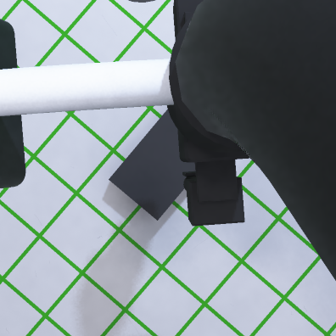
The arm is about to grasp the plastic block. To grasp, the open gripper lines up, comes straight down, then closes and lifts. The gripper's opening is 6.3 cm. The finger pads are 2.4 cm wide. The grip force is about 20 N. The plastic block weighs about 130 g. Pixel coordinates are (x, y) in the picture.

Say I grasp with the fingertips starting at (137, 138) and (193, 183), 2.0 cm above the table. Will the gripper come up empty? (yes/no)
no
